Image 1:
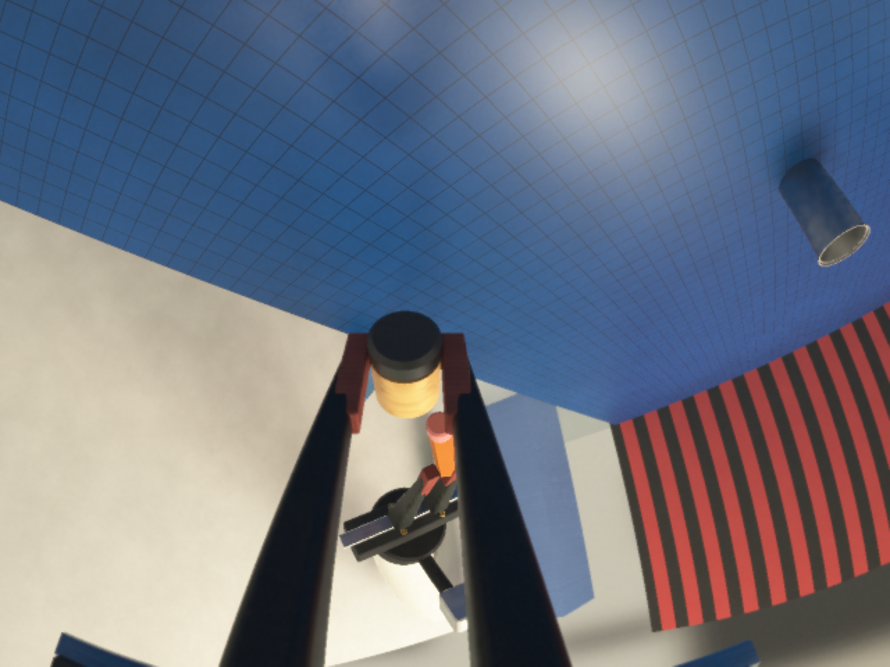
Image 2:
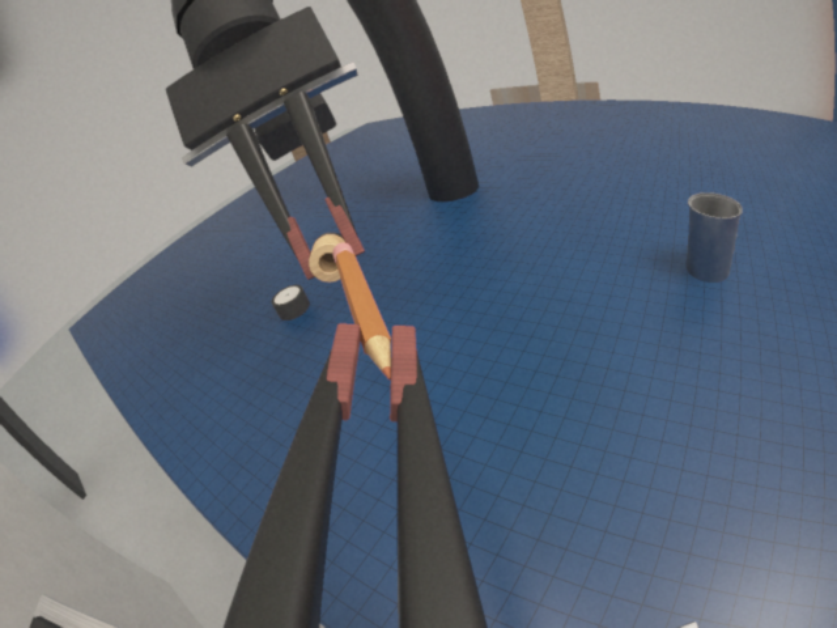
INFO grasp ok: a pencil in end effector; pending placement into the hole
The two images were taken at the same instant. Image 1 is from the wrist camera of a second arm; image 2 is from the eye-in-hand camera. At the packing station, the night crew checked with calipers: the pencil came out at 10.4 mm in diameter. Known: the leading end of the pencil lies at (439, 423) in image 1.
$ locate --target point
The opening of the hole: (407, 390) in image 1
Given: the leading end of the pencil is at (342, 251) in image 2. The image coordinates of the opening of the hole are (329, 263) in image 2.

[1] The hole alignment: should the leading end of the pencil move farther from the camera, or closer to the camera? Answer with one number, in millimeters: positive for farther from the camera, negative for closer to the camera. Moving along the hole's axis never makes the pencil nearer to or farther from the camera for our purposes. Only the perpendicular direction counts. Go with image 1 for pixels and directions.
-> +6

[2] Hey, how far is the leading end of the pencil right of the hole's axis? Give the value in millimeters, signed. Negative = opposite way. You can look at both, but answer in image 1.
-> +12

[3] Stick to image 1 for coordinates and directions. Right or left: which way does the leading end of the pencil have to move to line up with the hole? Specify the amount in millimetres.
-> 12 mm left

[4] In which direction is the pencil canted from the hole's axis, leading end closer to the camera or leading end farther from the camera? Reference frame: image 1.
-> Closer

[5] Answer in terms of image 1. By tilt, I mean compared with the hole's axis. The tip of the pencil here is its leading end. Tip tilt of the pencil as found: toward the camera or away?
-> As found, the tip is tilted 9° toward the camera.

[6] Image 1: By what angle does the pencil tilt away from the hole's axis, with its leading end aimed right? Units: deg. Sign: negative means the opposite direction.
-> -4

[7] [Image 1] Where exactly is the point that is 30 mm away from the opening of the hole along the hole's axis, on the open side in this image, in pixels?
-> (409, 427)

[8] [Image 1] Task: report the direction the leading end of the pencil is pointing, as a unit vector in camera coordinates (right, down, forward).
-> [-0.03, -0.49, -0.87]

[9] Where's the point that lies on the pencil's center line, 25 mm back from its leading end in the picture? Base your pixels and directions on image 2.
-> (349, 270)

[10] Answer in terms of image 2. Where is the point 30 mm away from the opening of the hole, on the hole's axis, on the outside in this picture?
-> (326, 280)

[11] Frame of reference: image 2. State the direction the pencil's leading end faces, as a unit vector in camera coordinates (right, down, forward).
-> [-0.29, -0.49, 0.82]

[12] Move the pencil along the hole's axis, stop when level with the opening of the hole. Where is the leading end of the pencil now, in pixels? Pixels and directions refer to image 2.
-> (342, 244)

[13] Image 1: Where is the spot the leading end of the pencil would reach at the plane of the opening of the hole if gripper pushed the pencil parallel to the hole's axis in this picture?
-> (440, 405)
